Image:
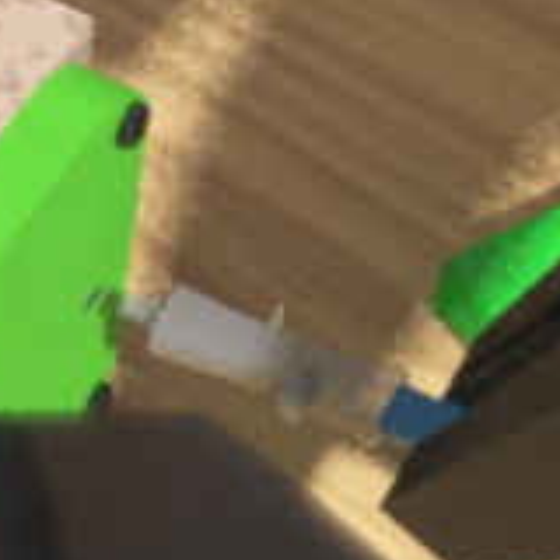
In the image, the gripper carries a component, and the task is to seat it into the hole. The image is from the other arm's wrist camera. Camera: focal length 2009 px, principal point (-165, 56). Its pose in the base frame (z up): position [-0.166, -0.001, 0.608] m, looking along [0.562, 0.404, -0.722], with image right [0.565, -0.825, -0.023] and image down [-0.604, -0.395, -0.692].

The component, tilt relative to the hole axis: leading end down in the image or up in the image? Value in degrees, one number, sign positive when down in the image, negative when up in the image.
+5
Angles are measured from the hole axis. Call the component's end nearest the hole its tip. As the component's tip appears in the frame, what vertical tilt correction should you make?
Tip tilted up
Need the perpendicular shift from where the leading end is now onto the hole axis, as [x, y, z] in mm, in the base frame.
[-0.4, 0.0, -1.3]
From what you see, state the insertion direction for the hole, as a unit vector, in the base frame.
[0.00, 1.00, 0.00]
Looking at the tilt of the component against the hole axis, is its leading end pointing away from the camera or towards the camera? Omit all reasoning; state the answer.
Away
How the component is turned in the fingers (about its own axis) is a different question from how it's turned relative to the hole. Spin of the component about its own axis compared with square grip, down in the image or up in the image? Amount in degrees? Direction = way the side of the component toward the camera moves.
Unclear from this view: somewhere between 20° up and 29° down. I'd look again from closer, or from another side.
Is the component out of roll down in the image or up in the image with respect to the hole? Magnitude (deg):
Hard to tell from this view: probably between 24° up and 24° down. A closer look or another angle would help.
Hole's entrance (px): (93, 297)
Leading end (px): (124, 302)
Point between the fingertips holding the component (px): (461, 455)
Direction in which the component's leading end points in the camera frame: [-0.82, -0.30, 0.49]
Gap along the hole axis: 3.5 mm
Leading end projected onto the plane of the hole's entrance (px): (96, 287)
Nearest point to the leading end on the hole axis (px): (121, 312)
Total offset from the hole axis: 1.4 mm
